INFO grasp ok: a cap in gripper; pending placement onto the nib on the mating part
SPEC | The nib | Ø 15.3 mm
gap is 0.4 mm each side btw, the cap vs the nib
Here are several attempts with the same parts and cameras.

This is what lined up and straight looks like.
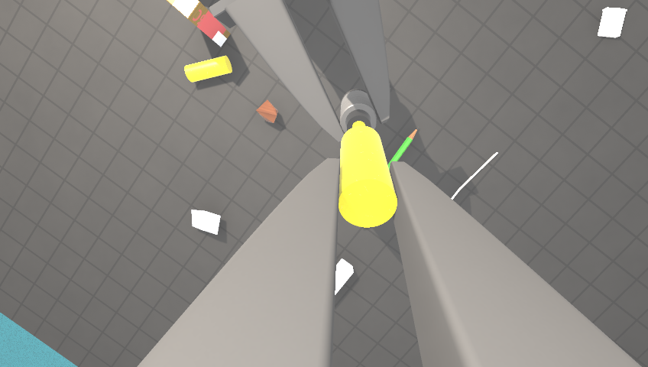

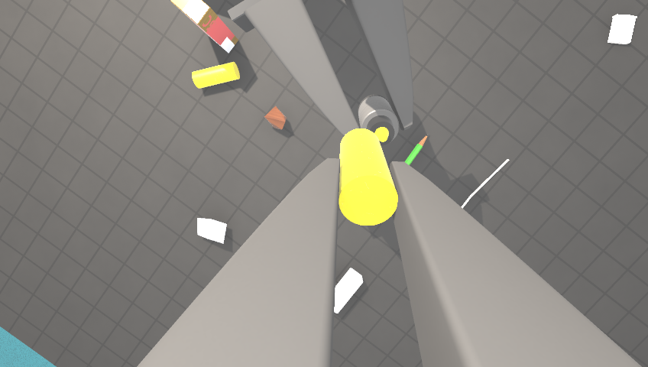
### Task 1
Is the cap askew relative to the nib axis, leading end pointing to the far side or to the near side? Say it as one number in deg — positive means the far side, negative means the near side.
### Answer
1
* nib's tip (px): (383, 137)
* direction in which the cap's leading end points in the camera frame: [0.06, -0.47, 0.88]

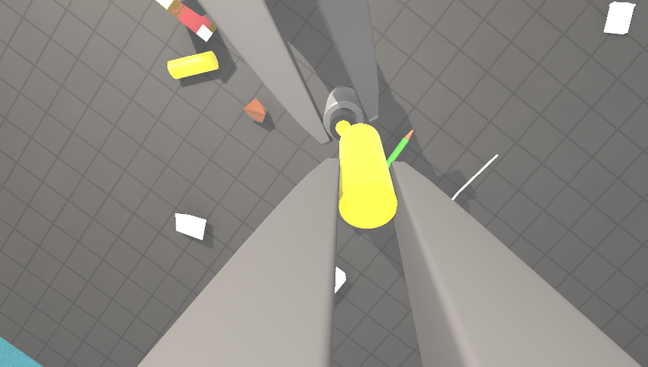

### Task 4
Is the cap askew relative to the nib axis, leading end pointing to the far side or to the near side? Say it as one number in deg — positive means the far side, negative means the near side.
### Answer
-2
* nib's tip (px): (343, 132)
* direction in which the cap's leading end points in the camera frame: [0.05, -0.55, 0.84]

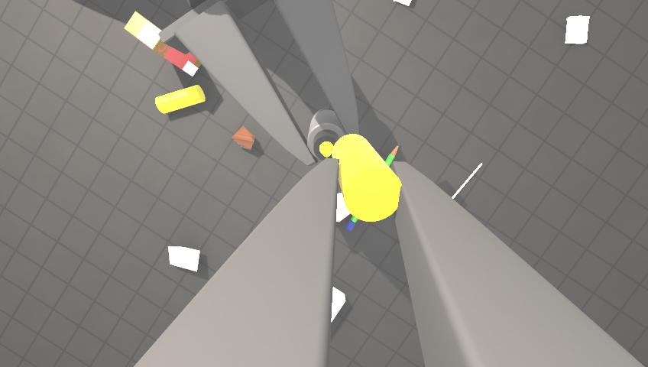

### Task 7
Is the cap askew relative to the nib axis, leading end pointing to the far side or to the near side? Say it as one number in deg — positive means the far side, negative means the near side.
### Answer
4
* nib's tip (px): (326, 152)
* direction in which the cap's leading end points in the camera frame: [-0.05, -0.37, 0.93]

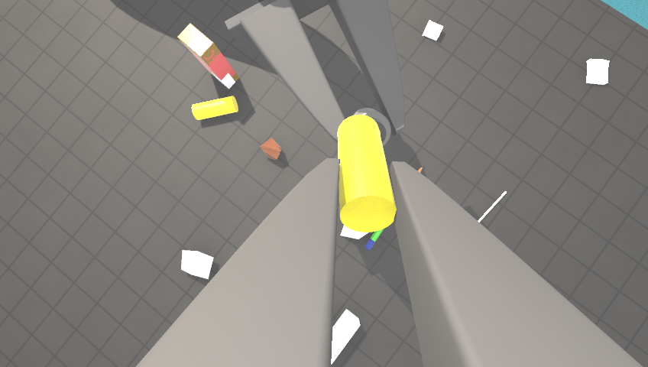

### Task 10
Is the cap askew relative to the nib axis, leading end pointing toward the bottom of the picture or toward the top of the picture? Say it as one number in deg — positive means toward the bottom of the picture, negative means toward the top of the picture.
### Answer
-25
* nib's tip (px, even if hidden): (374, 135)
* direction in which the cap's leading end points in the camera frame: [0.02, -0.69, 0.72]

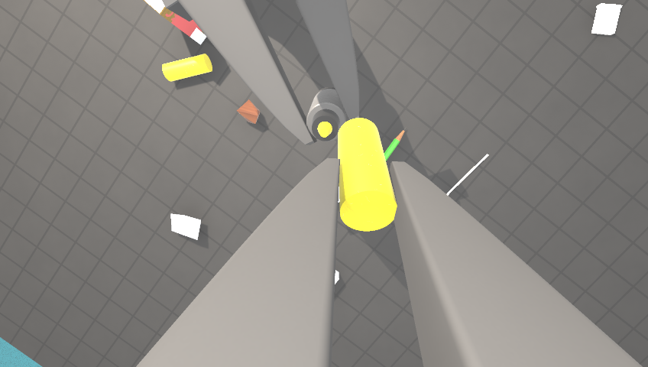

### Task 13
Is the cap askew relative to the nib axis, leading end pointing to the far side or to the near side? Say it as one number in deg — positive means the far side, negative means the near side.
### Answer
-9
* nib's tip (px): (324, 132)
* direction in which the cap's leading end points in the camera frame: [0.02, -0.64, 0.77]
